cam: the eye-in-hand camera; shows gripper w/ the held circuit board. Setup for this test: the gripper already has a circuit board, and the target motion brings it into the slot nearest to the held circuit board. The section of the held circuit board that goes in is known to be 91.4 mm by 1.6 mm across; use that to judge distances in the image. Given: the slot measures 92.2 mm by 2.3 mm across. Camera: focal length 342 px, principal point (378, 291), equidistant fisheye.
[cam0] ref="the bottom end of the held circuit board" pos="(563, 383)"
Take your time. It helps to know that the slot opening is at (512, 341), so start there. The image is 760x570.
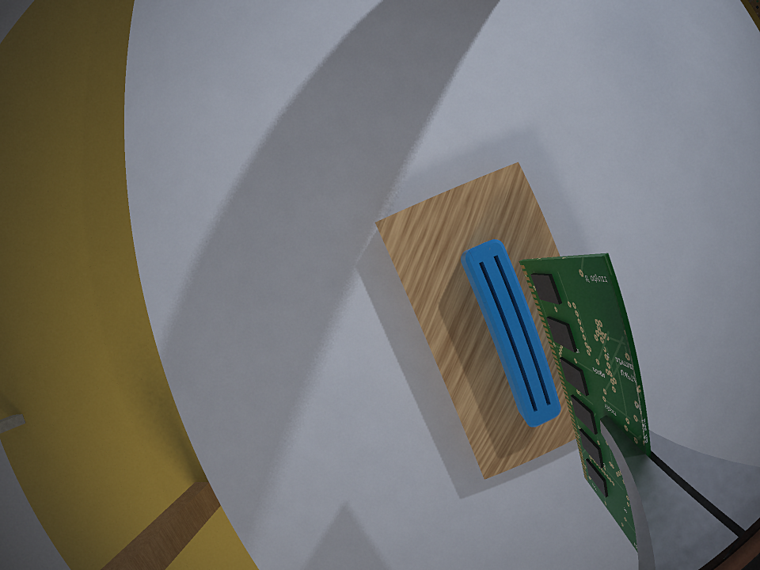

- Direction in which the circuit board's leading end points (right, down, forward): [0.12, -0.07, 0.99]
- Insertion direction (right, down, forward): [0.11, -0.07, 0.99]
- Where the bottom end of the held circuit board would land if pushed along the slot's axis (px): (512, 341)

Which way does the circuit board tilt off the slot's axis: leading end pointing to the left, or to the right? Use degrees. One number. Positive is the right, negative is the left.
0

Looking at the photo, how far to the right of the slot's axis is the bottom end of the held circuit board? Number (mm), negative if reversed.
0.1
